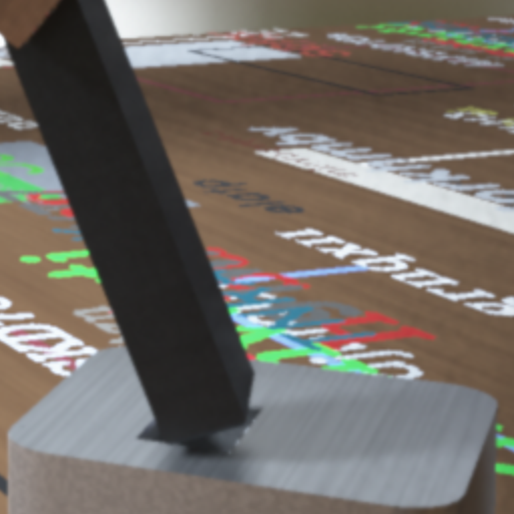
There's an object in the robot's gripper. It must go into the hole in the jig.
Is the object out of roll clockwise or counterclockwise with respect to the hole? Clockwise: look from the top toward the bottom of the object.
counterclockwise

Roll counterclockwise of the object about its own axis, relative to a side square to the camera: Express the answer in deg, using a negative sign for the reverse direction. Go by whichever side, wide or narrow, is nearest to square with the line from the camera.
-11

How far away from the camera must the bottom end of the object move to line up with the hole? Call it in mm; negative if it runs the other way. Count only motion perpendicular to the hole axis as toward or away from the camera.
5.4

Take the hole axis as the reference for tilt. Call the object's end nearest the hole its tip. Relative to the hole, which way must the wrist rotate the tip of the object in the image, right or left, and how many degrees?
Left, 22 degrees

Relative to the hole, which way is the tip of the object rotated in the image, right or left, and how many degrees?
Right, 22 degrees

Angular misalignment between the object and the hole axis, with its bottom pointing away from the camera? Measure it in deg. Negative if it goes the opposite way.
0

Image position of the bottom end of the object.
(212, 412)

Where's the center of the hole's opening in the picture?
(201, 422)

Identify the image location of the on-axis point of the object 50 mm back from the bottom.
(59, 27)

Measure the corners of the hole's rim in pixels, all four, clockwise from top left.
(177, 396), (260, 407), (227, 451), (139, 438)

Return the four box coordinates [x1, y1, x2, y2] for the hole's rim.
[139, 396, 260, 451]

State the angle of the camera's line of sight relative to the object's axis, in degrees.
73 deg

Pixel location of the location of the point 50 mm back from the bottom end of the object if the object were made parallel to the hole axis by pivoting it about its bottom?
(216, 0)

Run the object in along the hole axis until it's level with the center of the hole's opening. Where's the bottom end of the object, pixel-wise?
(212, 437)

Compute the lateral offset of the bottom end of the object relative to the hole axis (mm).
5.6 mm
